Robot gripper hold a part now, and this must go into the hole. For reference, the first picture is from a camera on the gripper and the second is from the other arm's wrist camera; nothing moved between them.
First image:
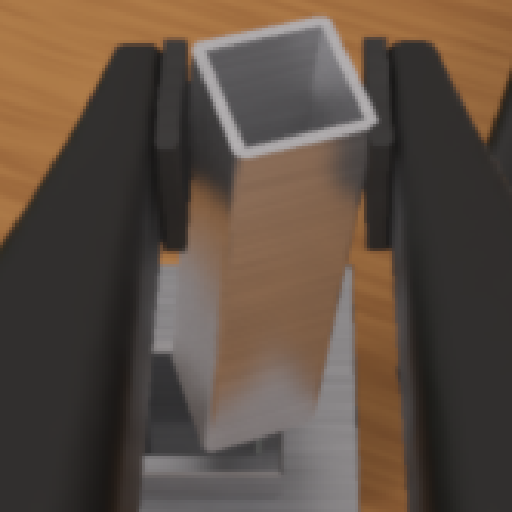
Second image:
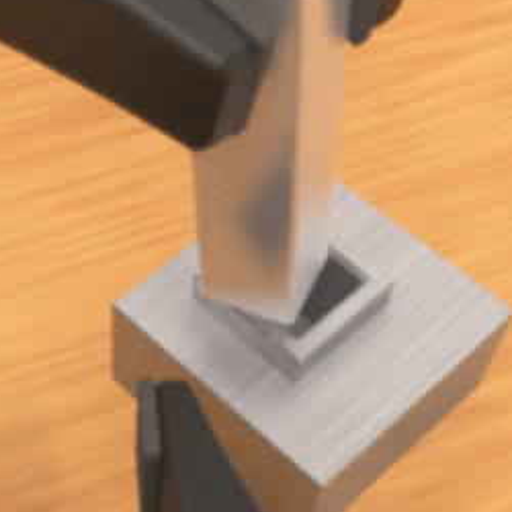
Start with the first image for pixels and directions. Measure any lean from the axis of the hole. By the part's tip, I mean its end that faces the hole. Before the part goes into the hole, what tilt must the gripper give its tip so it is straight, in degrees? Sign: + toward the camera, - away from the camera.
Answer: +3.3°
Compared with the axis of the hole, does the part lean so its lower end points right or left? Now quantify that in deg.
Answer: Left, 4.7 degrees
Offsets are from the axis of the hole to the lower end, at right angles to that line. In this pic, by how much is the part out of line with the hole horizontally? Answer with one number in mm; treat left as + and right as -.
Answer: -5.8 mm
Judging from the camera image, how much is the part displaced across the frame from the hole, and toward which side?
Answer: 5.8 mm toward the right
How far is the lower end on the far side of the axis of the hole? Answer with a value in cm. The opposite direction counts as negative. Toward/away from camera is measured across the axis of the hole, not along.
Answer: -0.20
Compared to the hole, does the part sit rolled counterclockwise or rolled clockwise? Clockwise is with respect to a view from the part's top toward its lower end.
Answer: Counterclockwise
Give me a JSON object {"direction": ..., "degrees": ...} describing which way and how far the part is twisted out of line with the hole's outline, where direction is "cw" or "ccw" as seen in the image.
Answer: {"direction": "ccw", "degrees": 19.9}
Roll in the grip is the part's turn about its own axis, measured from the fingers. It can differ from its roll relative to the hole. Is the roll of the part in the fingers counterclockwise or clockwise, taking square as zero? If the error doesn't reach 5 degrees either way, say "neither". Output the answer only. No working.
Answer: Counterclockwise
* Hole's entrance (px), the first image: [198, 397]
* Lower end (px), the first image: [242, 386]
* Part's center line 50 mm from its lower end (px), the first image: [274, 157]
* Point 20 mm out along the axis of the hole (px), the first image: [191, 312]
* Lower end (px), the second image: [264, 271]
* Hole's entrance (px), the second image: [294, 277]
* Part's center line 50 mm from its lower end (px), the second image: [267, 14]
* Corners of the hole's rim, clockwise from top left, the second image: [224, 275], [291, 222], [365, 278], [297, 335]
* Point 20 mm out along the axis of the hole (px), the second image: [312, 191]
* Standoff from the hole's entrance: 0.53 cm
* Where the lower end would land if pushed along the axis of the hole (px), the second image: [260, 292]
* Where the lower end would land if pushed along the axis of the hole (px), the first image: [243, 407]
